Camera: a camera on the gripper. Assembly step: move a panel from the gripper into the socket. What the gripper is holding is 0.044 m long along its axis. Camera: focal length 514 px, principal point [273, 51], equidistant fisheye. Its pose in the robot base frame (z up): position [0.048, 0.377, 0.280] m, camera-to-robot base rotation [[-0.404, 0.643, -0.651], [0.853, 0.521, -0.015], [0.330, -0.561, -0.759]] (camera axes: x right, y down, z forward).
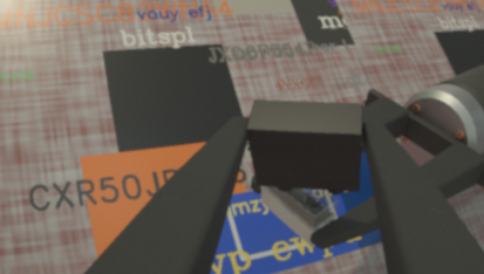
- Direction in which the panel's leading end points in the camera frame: [0.09, 0.78, 0.61]
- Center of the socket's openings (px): [298, 185]
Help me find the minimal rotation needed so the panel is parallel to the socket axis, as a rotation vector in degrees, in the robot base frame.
[-3, -5, -3]
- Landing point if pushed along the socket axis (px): [310, 190]
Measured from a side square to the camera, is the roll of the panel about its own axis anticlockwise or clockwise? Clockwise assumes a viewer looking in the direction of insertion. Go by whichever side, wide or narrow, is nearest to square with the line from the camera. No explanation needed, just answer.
Clockwise
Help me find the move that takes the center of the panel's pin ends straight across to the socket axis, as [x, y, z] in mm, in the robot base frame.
[-0.7, -5.3, -2.8]
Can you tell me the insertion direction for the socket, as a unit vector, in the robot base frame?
[0.17, 0.43, -0.88]
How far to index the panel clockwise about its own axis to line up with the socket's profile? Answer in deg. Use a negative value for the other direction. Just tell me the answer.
40
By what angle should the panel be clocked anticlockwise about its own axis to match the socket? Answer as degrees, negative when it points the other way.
-40
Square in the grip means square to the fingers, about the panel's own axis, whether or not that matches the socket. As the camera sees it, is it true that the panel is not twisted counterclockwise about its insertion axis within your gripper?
Yes
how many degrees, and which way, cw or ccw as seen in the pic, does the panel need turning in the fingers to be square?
5° ccw
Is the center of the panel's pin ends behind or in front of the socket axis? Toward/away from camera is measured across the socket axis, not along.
In front
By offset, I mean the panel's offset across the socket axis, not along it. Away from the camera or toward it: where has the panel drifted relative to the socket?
Toward it
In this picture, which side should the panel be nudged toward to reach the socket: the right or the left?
It should be nudged toward the left.
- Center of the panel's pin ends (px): [310, 186]
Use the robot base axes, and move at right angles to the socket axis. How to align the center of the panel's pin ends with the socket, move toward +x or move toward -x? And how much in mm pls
-x, 1 mm
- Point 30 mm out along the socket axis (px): [300, 136]
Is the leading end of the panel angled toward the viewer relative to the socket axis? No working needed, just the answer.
No
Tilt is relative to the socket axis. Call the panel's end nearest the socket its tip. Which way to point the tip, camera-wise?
Toward the camera.
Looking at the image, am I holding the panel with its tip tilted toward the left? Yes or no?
No
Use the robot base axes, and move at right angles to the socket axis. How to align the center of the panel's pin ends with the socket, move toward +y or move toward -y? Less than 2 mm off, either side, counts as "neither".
-y
